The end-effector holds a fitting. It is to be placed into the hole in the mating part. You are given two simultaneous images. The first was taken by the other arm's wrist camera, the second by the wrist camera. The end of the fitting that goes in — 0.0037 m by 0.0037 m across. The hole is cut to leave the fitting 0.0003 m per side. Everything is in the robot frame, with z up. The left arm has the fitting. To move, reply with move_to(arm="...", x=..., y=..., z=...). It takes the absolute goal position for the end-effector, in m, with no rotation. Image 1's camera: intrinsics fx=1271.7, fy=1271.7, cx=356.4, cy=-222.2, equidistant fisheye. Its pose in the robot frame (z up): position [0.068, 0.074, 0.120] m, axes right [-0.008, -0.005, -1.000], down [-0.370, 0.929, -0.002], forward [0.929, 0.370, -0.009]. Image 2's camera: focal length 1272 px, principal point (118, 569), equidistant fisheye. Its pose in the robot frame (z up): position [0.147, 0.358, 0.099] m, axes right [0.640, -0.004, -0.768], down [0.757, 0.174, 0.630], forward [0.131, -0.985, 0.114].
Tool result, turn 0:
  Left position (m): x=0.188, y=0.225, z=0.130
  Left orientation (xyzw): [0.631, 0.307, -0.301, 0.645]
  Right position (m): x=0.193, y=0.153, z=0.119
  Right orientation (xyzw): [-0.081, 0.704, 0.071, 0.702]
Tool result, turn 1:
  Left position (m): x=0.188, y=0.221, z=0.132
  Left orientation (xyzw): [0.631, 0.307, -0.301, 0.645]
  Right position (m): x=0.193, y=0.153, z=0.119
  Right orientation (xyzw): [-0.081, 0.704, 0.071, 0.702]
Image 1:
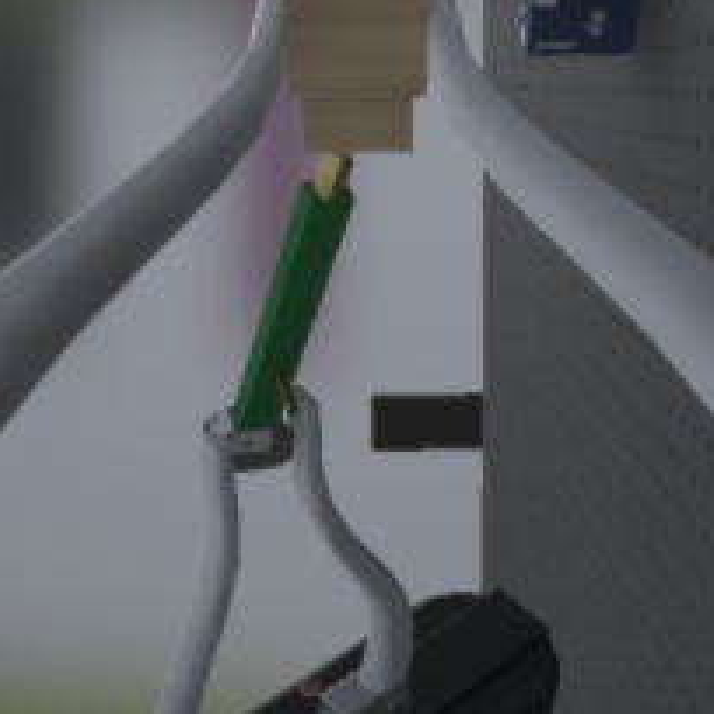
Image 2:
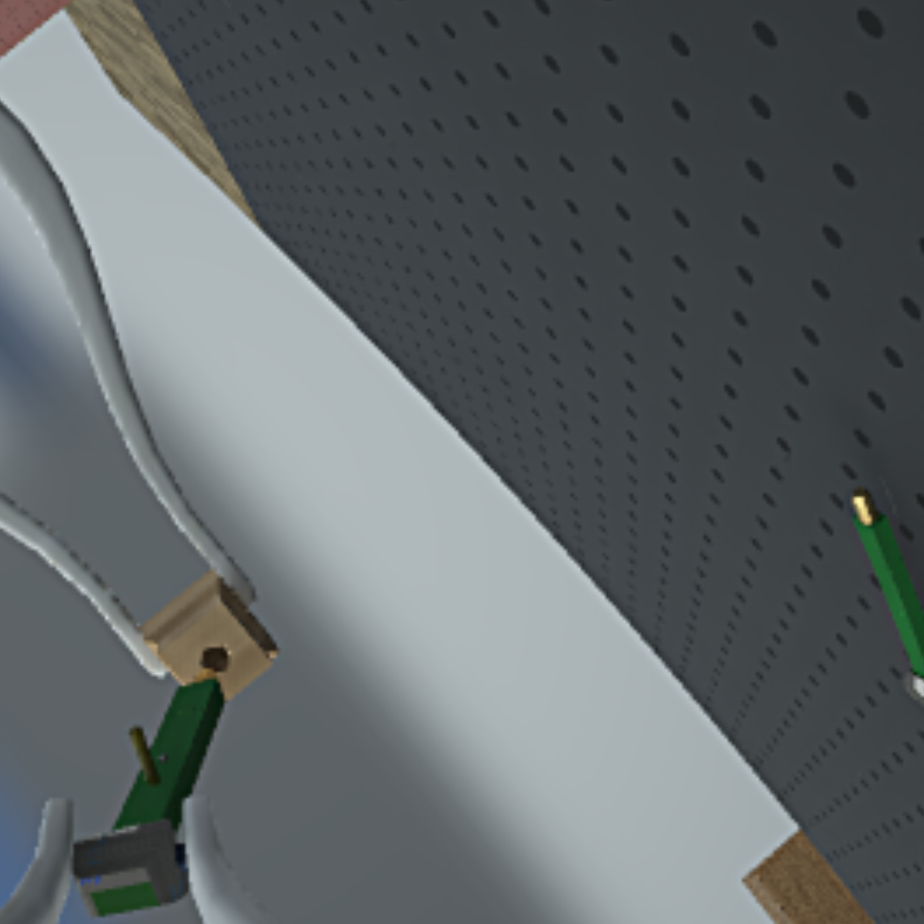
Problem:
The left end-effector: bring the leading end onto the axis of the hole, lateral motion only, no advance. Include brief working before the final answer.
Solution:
Now at x=0.188, y=0.221, z=0.132
Move by x=0.000, y=0.000, z=-0.002
x: 0.188 + 0.000 = 0.188
y: 0.221 + 0.000 = 0.221
z: 0.132 - 0.002 = 0.130
Answer: move_to(arm="left", x=0.188, y=0.221, z=0.130)
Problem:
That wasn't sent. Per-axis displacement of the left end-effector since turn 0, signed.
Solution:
x=0.000, y=-0.004, z=0.002
